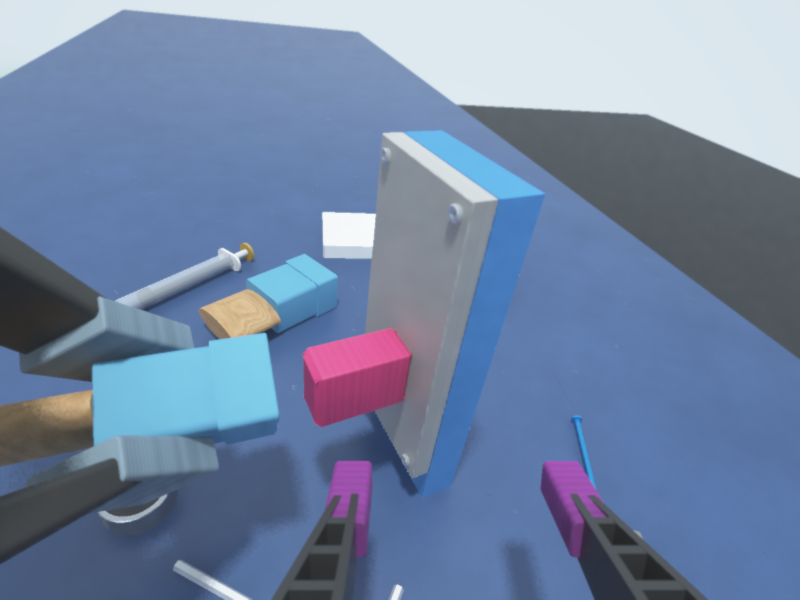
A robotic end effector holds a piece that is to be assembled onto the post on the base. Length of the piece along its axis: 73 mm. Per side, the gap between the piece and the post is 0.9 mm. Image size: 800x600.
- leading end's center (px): (271, 386)
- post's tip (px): (308, 389)
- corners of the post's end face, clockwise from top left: (302, 352), (315, 381), (315, 426), (303, 397)
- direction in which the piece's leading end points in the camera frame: [0.93, -0.12, 0.35]
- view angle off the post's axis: 79 degrees
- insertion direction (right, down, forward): [0.89, -0.19, 0.42]
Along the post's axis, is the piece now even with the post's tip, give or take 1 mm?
no
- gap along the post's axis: 12.5 mm
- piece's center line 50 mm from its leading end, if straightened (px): (82, 437)
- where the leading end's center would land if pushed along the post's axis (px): (310, 376)
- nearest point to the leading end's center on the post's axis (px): (271, 400)
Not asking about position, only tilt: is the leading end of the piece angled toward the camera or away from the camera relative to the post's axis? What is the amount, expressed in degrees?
toward, 4 degrees
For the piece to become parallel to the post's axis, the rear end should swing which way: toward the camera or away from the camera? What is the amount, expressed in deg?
toward, 4 degrees
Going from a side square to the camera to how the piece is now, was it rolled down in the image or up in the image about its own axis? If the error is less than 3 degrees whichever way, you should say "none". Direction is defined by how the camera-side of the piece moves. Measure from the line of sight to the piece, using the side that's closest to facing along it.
up
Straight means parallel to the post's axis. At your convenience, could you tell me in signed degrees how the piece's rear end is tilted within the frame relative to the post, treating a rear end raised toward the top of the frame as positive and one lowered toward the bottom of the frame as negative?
+5°
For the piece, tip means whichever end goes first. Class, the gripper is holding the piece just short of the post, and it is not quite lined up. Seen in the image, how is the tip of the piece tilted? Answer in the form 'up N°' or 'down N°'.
down 5°
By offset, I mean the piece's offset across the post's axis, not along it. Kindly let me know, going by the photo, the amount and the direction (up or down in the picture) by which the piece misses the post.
Up, 4.1 mm
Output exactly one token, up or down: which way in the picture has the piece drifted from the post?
up
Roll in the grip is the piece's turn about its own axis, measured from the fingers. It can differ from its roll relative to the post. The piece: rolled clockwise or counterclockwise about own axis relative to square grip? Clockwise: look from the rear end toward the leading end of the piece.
clockwise
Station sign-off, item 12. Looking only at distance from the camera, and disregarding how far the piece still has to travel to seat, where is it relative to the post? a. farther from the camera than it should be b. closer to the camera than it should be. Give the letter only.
b
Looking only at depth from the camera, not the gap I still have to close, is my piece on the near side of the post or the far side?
It's on the near side.
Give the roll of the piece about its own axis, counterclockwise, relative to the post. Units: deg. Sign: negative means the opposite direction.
-30
